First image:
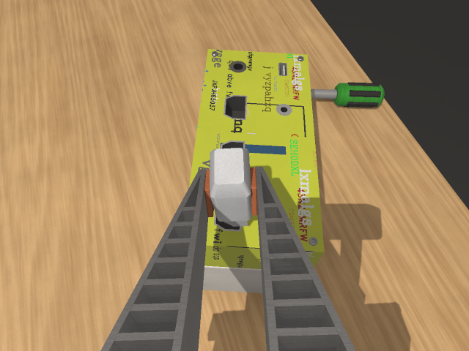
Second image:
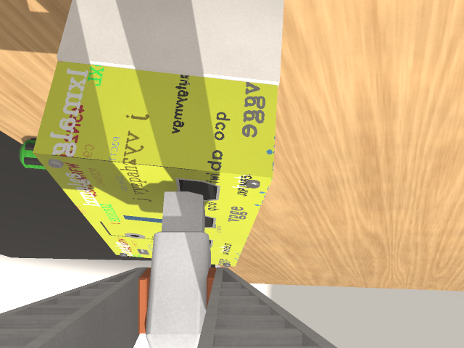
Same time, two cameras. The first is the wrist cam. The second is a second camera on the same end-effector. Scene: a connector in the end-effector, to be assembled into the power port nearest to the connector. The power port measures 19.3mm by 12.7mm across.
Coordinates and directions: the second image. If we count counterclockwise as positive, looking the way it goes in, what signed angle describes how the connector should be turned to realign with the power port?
-4°
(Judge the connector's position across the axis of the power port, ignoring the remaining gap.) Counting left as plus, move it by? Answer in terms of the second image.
-3.6 mm
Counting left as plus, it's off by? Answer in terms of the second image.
3.6 mm
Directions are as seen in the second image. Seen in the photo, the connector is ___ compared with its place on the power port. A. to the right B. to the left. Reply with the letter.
B
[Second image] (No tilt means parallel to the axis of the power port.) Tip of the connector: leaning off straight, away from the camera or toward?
Away
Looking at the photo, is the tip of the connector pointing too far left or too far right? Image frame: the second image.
It's pointing too far left.
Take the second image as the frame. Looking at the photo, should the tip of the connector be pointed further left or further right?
It should be pointed further right.
